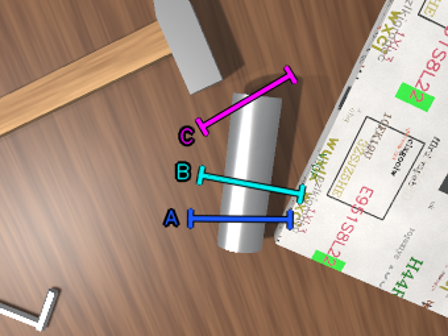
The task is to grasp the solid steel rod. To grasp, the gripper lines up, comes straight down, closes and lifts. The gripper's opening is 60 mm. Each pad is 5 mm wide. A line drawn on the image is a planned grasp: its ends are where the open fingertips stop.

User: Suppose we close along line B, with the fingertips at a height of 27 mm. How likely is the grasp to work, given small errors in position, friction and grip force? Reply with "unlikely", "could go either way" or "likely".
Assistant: unlikely
